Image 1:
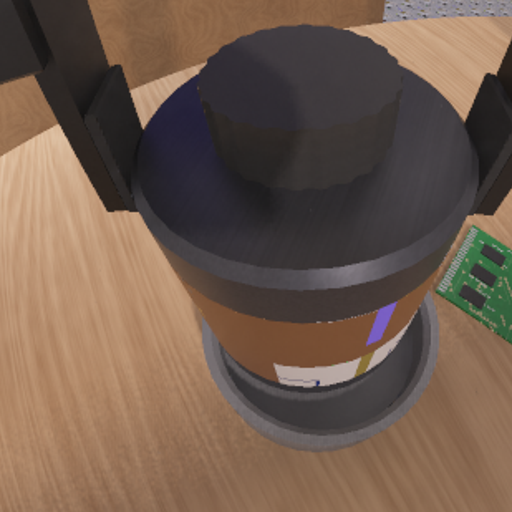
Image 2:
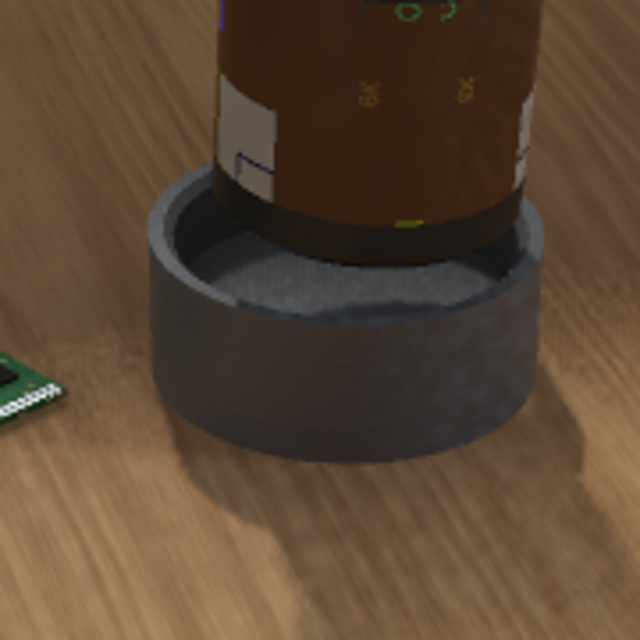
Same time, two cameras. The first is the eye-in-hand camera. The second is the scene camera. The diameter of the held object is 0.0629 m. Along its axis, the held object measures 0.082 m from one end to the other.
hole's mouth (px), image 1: (322,322)
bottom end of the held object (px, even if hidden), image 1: (309,296)
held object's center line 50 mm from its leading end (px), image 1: (305,194)
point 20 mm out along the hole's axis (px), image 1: (327,296)
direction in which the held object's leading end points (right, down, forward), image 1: [0.07, 0.35, 0.93]
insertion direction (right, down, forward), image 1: [0.03, 0.35, 0.93]
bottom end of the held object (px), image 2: (366,198)
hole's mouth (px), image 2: (346,228)
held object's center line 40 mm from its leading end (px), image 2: (380,11)
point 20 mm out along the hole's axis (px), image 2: (348,137)
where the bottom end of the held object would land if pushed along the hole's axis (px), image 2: (365,241)
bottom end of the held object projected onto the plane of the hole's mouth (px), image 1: (308,309)
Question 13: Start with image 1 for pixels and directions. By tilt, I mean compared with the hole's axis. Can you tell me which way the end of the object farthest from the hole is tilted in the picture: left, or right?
Left
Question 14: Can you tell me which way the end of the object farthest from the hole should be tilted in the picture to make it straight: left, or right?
Right
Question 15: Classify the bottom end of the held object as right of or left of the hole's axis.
left
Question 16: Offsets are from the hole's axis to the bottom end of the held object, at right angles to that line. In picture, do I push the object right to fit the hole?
Yes
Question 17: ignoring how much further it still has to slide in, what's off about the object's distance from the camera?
it's too far
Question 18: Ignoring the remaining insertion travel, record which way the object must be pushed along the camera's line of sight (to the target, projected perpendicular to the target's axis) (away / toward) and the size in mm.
Toward, 4 mm
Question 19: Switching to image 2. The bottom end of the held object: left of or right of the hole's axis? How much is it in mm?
right, 4 mm
